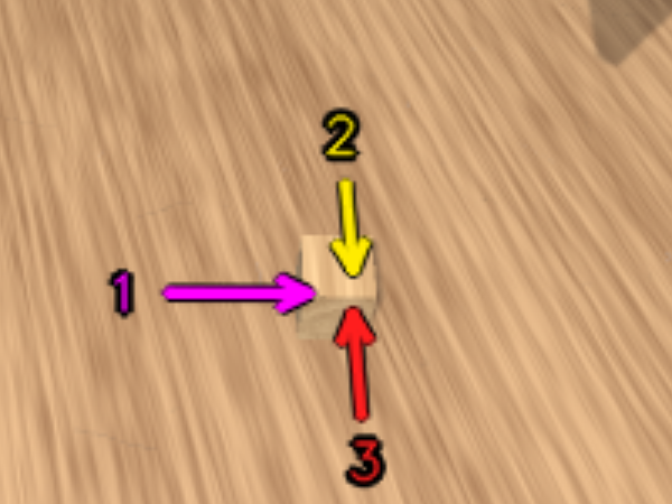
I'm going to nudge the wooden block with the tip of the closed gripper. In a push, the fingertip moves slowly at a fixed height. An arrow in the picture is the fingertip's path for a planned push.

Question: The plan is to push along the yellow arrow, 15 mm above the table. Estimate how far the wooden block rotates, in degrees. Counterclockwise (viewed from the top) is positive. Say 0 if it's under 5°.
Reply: -34
